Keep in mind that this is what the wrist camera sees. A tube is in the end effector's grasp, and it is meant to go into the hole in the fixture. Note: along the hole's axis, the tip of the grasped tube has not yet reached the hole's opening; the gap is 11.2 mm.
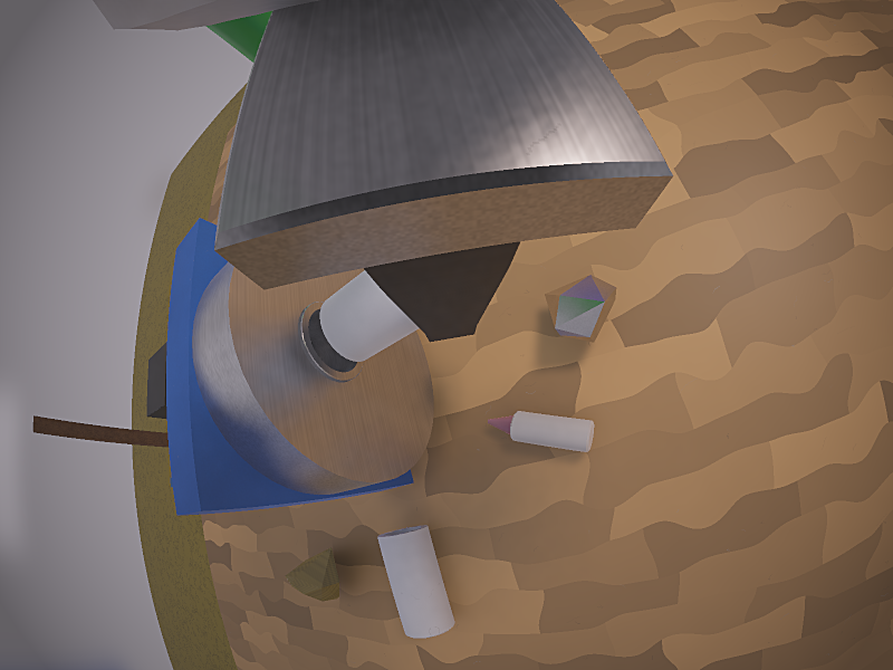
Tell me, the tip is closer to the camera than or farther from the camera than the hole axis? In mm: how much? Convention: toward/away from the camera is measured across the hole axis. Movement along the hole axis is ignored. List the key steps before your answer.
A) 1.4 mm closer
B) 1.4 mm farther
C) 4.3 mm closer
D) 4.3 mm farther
Tip at (348, 328), hole at (334, 339)
Gap along the axis ≈ 11.2 mm
Pushed straight in, it lands at (331, 338)
Its miss has a component of 1.8 px closer to the camera
Scale that way ≈ 1.28 px/mm
Offset = 1.8 / 1.28 = 1.4 mm
So: A

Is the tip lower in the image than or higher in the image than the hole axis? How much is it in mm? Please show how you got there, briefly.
Tip at (348, 328), hole at (334, 339)
Gap along the axis ≈ 11.2 mm
Pushed straight in, it lands at (331, 338)
Its miss has a component of 2.6 px up in the image
Scale that way ≈ 2.1 px/mm
Offset = 2.6 / 2.1 = 1.2 mm
So: 1.2 mm higher
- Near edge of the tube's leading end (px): (327, 340)
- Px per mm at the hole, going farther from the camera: 1.3
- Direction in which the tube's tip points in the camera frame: [-0.79, 0.43, 0.44]
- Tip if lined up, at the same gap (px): (351, 329)
